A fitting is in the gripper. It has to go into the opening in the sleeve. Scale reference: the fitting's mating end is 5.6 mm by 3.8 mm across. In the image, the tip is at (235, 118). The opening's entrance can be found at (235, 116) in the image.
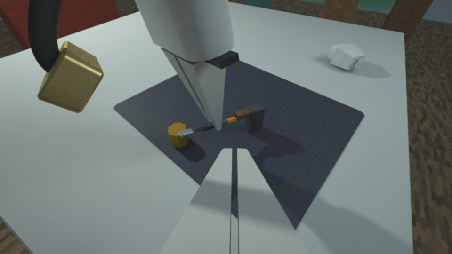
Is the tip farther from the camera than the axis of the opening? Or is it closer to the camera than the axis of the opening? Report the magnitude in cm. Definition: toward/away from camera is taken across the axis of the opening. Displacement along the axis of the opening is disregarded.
Can't tell exactly from this view: somewhere between 1.1 cm closer and 0.5 cm farther. I'd look again from closer, or from another side.
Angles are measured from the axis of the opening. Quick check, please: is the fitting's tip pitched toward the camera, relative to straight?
No
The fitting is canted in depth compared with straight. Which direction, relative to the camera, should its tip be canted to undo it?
Toward the camera
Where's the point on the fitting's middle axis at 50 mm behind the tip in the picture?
(201, 128)
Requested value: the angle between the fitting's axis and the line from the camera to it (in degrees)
55 degrees
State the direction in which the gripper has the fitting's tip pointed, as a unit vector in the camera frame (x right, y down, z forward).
[0.82, -0.25, 0.52]
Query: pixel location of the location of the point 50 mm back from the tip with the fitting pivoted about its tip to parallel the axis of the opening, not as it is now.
(198, 129)
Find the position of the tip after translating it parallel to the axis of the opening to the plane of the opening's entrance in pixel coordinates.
(236, 118)
